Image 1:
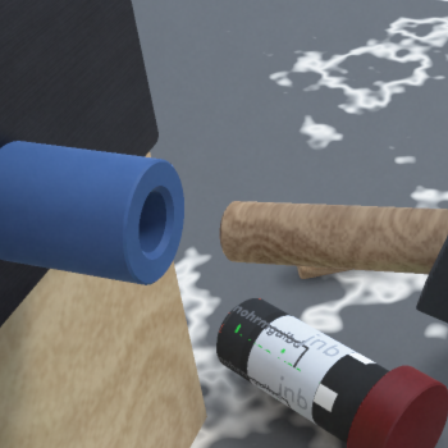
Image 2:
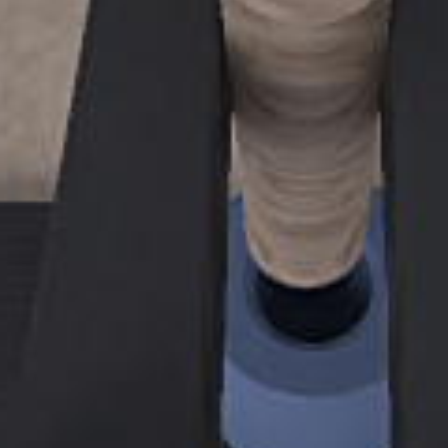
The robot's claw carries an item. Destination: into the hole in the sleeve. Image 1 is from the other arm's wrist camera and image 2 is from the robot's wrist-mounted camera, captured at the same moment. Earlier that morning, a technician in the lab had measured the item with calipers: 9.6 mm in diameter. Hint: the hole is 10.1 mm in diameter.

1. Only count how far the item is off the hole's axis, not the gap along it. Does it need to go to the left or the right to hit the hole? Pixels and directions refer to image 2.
right
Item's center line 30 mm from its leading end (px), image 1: (417, 240)

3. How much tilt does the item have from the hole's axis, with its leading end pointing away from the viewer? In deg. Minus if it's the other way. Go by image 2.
6.5

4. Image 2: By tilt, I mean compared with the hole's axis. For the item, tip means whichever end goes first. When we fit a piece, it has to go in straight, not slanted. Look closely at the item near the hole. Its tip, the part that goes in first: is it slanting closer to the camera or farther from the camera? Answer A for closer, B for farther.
B
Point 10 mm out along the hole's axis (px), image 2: (314, 241)
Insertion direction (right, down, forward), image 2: [0.00, 0.48, 0.88]
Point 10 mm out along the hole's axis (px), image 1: (213, 231)
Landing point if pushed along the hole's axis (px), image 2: (305, 281)
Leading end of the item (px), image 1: (231, 231)
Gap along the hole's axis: 12.8 mm
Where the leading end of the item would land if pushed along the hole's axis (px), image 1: (159, 220)
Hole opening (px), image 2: (314, 281)
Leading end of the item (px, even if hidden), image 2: (306, 228)

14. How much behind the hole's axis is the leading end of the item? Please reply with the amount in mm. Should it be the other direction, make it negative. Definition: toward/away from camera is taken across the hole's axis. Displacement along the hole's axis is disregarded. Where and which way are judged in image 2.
0.0
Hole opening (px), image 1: (157, 222)

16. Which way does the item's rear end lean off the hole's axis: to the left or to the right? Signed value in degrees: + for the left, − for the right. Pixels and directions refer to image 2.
0.1
